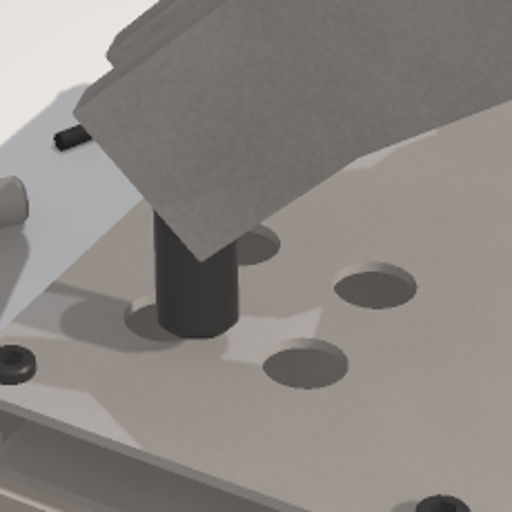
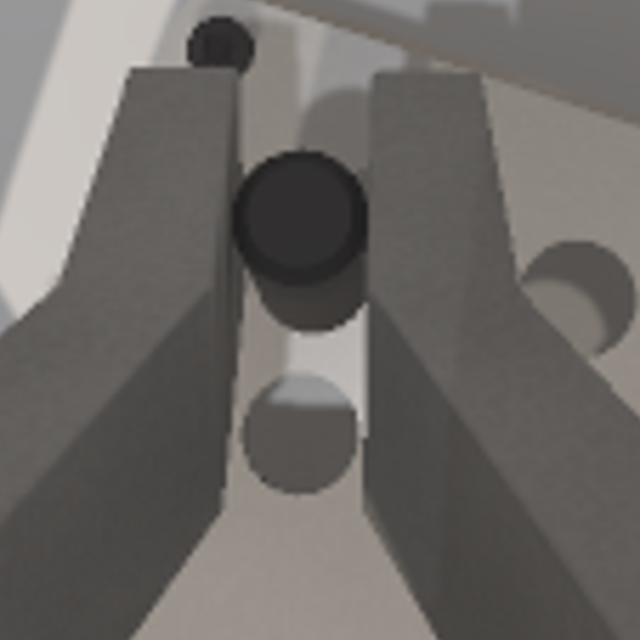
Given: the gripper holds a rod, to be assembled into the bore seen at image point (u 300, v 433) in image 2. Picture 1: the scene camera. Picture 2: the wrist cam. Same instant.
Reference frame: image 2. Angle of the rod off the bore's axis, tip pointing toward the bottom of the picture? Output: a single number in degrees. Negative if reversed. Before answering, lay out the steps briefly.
Tip at [314, 278]
30 mm back along its center line: [302, 225]
If it were straight, that would be at [243, 248]
The difference has a component of 22.9 px toward the top of the picture
At about 13.56 px/mm, that's 22.9 / 13.56 = 1.7 mm
Its back end leans asin(1.7 / 30) = 3° that way, so its tip points toward the bottom of the picture
So: +3
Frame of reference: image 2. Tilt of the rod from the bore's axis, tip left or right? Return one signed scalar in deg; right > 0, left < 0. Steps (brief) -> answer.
Tip at [314, 278]
30 mm back along its center line: [302, 225]
If it were straight, that would be at [243, 248]
The difference has a component of 56.8 px right
At about 13.33 px/mm, that's 56.8 / 13.33 = 4.3 mm
Its back end leans asin(4.3 / 30) = 8° that way, so its tip points left
So: -8
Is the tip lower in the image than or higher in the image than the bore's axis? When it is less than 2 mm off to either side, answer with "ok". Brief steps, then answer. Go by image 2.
Tip at [314, 278], bore at [300, 433]
Gap along the axis ≈ 2.7 mm
Pushed straight in, it lands at [319, 280]
Its miss has a component of 152.7 px toward the top of the picture
Scale that way ≈ 11.52 px/mm
Offset = 152.7 / 11.52 = 13.3 mm
So: higher
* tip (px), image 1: [197, 325]
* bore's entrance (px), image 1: [304, 363]
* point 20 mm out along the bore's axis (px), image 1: [311, 223]
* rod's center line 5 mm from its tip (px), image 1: [196, 288]
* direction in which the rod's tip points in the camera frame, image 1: [0.06, 0.90, 0.44]
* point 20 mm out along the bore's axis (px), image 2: [254, 433]
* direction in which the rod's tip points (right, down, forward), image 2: [-0.03, 0.31, 0.95]
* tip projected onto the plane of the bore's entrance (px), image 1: [197, 344]
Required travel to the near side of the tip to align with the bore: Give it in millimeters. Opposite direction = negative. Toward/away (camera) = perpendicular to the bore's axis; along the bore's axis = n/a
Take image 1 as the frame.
+3.2
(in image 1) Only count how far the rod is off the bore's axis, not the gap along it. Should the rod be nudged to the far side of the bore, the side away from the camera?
No
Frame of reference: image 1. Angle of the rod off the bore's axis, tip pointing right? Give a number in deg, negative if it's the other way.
+2
